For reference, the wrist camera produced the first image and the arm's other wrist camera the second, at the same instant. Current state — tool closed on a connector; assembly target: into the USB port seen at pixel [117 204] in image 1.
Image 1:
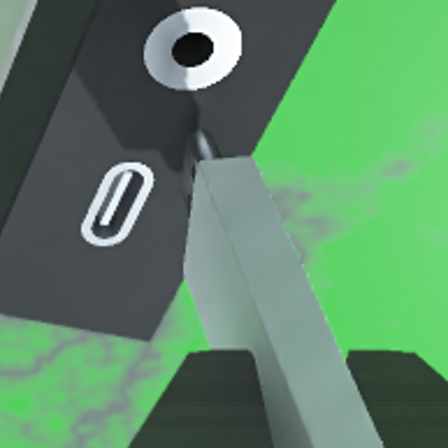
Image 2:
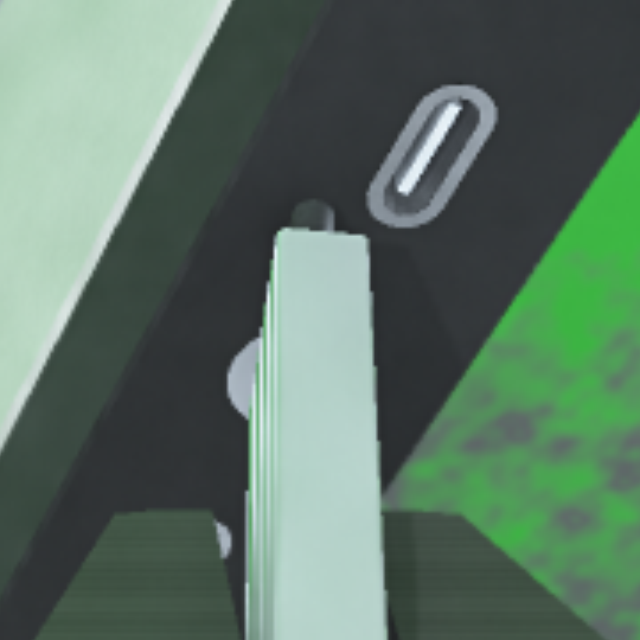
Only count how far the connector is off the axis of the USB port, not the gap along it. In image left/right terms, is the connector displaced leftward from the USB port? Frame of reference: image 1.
No
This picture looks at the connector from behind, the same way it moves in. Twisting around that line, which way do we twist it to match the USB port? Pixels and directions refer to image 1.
Clockwise.
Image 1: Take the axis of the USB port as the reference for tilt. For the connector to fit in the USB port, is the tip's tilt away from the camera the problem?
No
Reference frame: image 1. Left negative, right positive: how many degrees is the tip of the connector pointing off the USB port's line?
-4.6°
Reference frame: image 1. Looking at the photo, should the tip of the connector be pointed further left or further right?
It should be pointed further right.
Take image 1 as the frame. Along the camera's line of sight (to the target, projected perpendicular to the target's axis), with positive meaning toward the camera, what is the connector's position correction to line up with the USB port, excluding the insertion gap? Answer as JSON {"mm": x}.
{"mm": -4.3}
